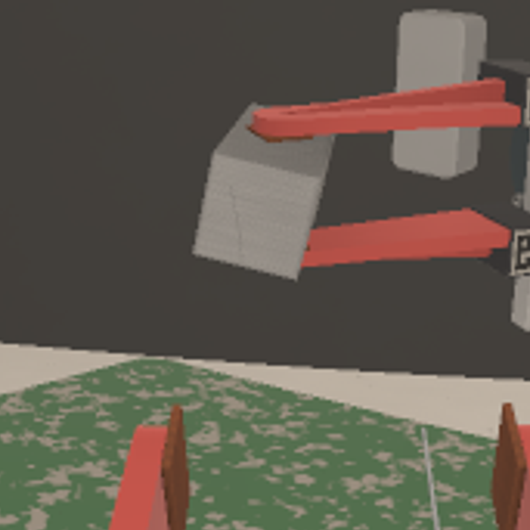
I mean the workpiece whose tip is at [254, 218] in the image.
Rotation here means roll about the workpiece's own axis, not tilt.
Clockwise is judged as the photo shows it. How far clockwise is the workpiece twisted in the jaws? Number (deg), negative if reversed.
11
